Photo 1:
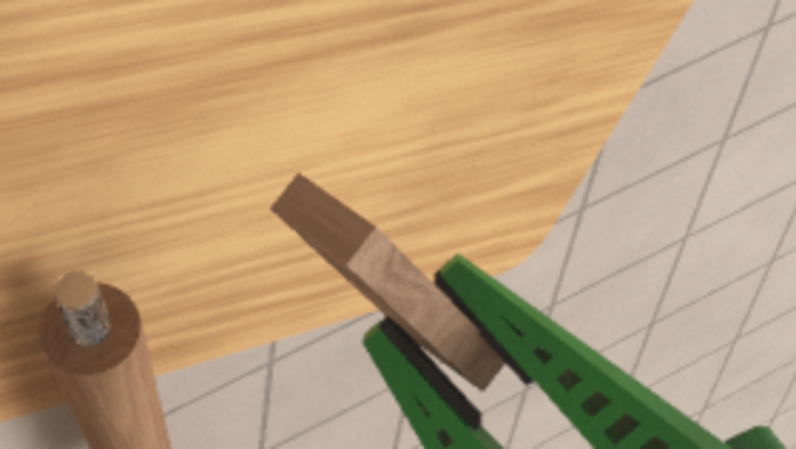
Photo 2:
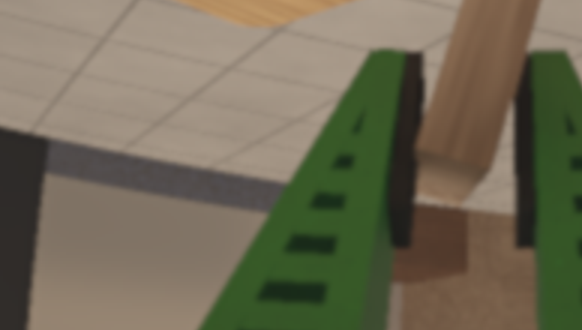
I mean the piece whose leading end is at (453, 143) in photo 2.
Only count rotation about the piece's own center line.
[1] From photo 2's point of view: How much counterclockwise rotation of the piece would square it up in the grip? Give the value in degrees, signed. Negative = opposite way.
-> 16
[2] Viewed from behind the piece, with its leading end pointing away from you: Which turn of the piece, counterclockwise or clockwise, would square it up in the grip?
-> counterclockwise
